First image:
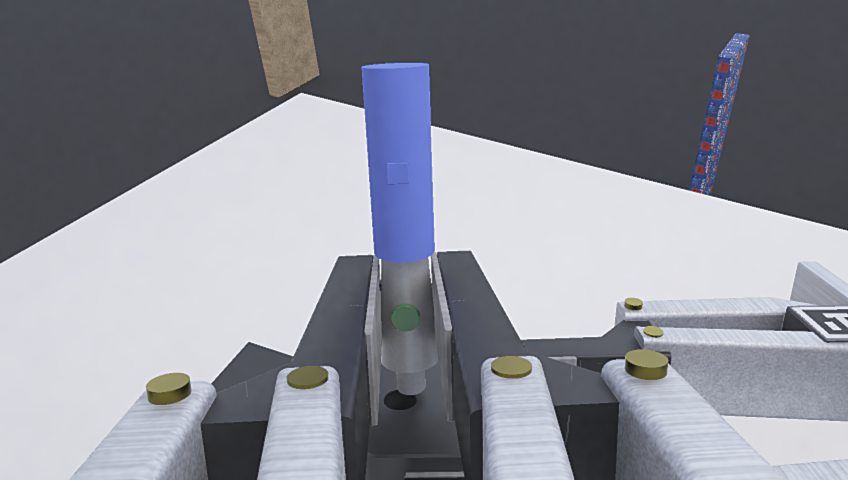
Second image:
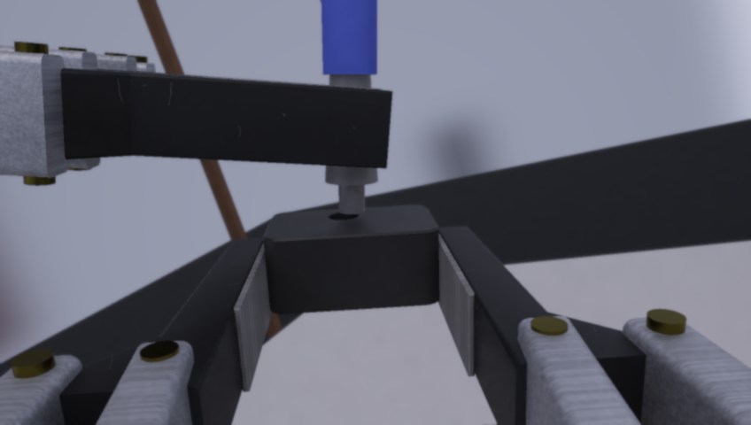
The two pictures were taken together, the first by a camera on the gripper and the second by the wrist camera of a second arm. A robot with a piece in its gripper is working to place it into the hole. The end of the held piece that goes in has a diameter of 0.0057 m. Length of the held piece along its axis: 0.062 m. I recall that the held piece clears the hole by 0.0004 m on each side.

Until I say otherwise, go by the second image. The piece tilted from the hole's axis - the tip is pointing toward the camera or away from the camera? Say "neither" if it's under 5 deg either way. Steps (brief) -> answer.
If it were straight, the piece would be seen about 75° from end-on
It's seen about 77° from end-on
Its tail end leans 77 - 75 = 2° away from the camera, so its tip points toward the camera
=> neither
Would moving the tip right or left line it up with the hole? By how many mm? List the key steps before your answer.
Tip at [351, 211], hole at [343, 216]
Gap along the axis ≈ 1.5 mm
Pushed straight in, it lands at [352, 218]
Its miss has a component of 8.7 px right
Scale that way ≈ 4.54 px/mm
Offset = 8.7 / 4.54 = 1.9 mm
=> 1.9 mm left
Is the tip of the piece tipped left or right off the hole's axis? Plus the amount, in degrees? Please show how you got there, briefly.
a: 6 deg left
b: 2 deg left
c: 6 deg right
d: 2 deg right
Tip at [351, 211]
30 mm back along its center line: [350, 69]
If it were straight, that would be at [344, 70]
The difference has a component of 6.0 px right
At about 4.87 px/mm, that's 6.0 / 4.87 = 1.2 mm
Its tail end leans asin(1.2 / 30) = 2° that way, so its tip points left
=> b
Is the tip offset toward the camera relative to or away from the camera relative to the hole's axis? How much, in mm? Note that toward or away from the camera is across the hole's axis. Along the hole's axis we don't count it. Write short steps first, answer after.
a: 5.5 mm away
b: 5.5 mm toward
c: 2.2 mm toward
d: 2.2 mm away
The second image: tip at [351, 211], hole at [343, 216]
The first image: tip at [411, 387], hole at [400, 399]
Let g be the gap along the axis, d the offset away from the second image's camera, and s the offset to the right in the second image
s ≈ 1.9 mm
In the second image it looks 0.8 mm out along the axis: 0.97 g + 0.26 d = 0.8
In the first image it looks 2.3 mm across the axis (right is positive): -1.0 d + 0.04 s = 2.3
Solving: g = 1.4 mm, d = -2.2 mm
=> c
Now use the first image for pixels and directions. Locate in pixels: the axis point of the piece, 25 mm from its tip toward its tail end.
[405, 271]
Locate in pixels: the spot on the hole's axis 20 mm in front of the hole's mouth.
[398, 309]
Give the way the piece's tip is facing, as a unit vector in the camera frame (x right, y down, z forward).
[0.04, 0.94, 0.33]
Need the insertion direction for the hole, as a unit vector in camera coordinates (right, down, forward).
[0.00, 0.93, 0.37]
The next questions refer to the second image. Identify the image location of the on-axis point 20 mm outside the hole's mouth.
[338, 125]
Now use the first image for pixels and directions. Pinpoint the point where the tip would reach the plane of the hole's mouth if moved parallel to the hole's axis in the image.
[411, 393]
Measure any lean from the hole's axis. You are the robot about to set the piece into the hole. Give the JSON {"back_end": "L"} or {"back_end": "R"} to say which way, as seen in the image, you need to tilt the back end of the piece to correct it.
{"back_end": "R"}
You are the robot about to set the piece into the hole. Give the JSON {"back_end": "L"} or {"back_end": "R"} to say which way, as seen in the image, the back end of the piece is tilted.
{"back_end": "L"}
